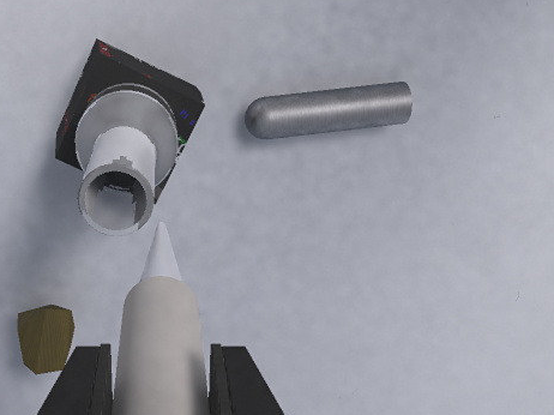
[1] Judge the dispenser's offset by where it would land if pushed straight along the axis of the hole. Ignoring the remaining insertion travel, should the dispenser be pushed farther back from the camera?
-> No.
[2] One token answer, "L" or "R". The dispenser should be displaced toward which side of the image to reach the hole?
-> L
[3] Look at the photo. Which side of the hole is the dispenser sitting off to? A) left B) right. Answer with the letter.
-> B
